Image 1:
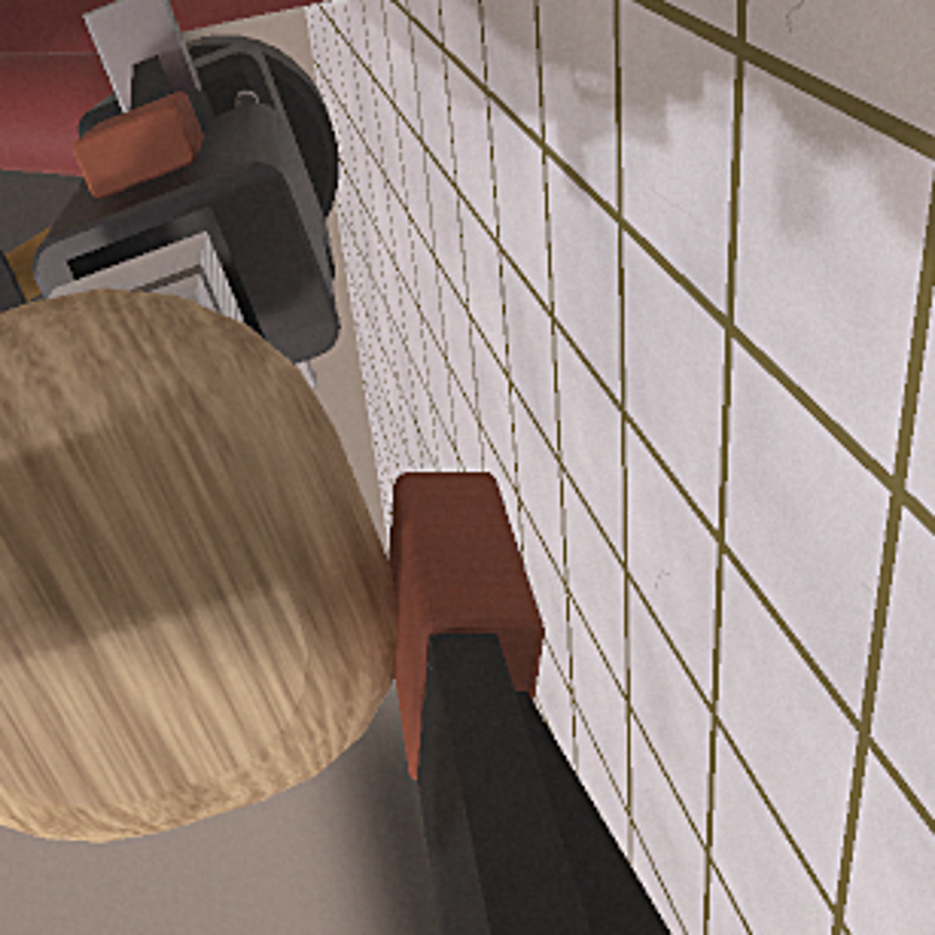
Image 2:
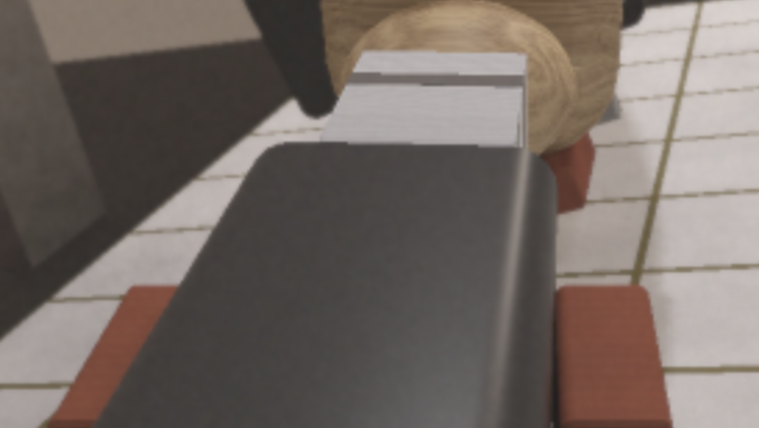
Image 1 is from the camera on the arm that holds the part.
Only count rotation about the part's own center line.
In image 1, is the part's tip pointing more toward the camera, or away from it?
away

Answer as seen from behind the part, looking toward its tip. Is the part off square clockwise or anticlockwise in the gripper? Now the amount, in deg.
21 degrees anticlockwise

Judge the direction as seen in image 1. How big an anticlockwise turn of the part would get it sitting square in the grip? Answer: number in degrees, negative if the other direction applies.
-21
